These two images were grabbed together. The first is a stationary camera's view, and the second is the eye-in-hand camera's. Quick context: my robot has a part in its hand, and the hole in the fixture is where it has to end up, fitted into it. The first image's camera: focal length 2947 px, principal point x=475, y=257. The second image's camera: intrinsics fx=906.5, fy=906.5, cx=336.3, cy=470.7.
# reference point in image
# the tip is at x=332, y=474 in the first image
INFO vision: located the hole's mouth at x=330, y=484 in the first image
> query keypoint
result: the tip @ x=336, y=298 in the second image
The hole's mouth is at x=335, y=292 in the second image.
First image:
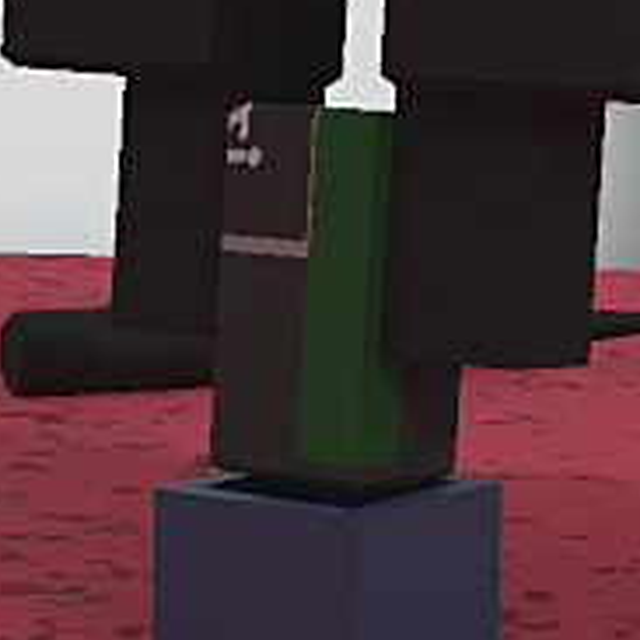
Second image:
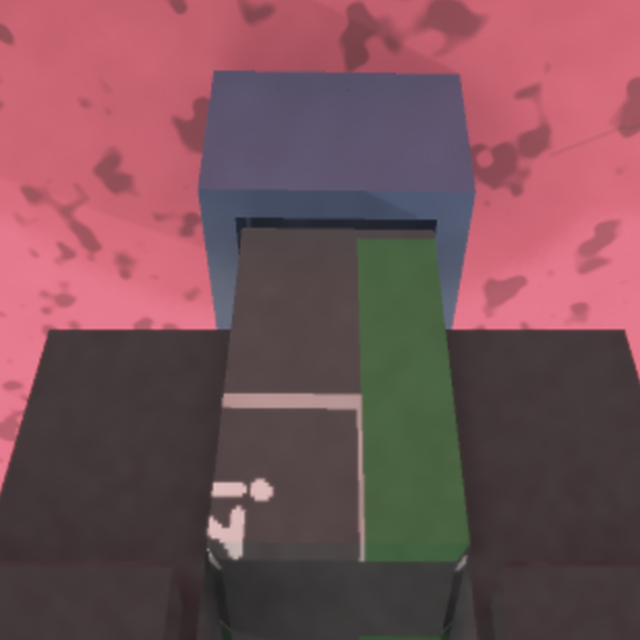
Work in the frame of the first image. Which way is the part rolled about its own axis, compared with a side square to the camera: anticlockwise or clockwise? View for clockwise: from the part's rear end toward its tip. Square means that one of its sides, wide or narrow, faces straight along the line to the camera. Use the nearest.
clockwise
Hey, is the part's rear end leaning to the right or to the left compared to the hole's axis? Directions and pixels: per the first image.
right
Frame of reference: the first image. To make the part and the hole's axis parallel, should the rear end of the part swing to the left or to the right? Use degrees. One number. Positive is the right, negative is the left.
-2.7
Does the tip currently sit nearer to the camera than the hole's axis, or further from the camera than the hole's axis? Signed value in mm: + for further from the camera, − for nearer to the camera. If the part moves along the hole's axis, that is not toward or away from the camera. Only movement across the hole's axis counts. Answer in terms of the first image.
0.0
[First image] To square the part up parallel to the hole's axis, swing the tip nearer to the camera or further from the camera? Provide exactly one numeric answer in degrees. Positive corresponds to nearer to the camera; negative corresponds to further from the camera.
-3.9
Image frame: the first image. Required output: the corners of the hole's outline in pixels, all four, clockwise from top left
x=198, y=486, x=309, y=460, x=459, y=481, x=352, y=509
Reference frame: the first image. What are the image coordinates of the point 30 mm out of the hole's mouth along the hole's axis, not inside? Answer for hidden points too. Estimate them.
x=334, y=143
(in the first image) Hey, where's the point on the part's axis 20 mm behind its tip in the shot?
x=346, y=247
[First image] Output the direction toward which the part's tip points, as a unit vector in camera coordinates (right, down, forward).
[-0.06, 1.00, 0.04]
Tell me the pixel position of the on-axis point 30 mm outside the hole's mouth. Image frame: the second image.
x=334, y=600
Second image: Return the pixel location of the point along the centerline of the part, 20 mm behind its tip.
x=336, y=475
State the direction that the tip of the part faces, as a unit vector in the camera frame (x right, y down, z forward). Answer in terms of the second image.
[0.00, -0.77, 0.64]
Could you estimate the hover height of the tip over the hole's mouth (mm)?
0.8
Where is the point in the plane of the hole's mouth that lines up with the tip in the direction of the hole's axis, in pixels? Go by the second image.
x=336, y=291
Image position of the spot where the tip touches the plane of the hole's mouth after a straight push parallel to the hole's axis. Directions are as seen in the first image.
x=332, y=484
